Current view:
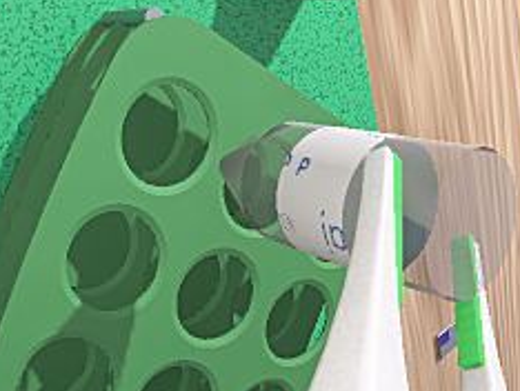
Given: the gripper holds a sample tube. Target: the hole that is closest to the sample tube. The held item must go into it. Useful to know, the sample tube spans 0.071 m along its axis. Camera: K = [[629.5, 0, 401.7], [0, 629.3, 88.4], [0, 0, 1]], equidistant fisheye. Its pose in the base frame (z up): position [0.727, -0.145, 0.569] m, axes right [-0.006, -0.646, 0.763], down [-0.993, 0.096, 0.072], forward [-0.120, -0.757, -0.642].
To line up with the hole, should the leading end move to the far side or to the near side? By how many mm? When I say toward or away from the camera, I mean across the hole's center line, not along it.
near side, 8.7 mm
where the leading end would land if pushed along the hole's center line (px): (193, 155)
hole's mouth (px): (169, 136)
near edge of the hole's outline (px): (124, 123)

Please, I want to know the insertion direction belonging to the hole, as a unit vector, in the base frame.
[0.00, 0.00, -1.00]
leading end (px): (230, 166)

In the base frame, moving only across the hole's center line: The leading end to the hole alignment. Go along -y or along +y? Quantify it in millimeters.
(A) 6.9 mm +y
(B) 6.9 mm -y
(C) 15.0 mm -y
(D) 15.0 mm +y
A

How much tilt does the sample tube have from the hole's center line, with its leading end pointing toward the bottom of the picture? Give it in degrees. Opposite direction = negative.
1

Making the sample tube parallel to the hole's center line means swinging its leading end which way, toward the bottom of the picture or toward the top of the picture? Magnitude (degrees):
up, 1 degree

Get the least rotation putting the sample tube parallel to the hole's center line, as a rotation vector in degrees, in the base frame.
[1, -1, 0]
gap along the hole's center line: 17.3 mm

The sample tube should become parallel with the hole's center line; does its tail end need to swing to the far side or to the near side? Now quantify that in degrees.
far side, 1 degree
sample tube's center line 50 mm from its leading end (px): (382, 204)
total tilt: 1 degree
